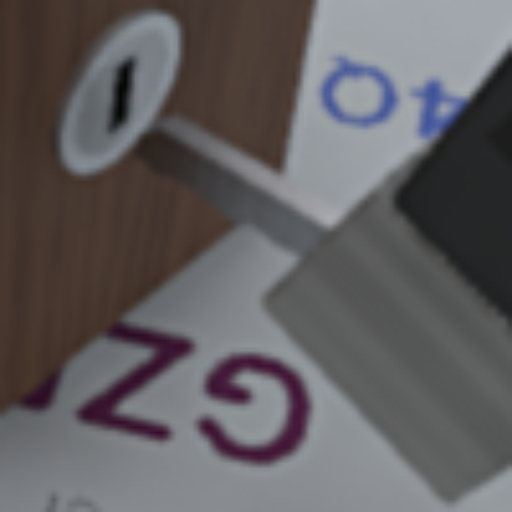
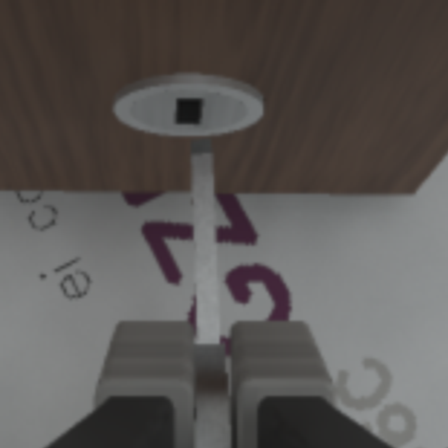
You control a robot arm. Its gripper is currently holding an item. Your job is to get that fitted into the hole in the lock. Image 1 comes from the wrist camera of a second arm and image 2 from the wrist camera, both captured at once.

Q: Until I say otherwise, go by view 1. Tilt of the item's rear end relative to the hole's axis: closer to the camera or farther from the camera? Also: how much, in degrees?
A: Farther, 1 degree
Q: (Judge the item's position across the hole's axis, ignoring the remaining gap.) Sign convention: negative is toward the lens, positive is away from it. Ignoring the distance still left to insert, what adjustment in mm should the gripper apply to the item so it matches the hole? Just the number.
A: -5.7
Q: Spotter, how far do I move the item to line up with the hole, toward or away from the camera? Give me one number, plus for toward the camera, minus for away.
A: +5.7 mm
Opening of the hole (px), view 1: [121, 94]
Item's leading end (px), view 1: [142, 138]
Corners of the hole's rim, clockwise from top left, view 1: [115, 66], [136, 51], [128, 121], [107, 136]
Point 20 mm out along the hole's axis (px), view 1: [275, 190]
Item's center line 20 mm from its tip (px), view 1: [298, 231]
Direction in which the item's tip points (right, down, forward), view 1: [-0.72, -0.46, 0.51]
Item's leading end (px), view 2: [200, 142]
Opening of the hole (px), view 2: [188, 111]
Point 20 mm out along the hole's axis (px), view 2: [188, 268]
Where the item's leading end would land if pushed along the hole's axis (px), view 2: [200, 127]
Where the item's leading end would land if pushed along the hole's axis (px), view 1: [127, 129]
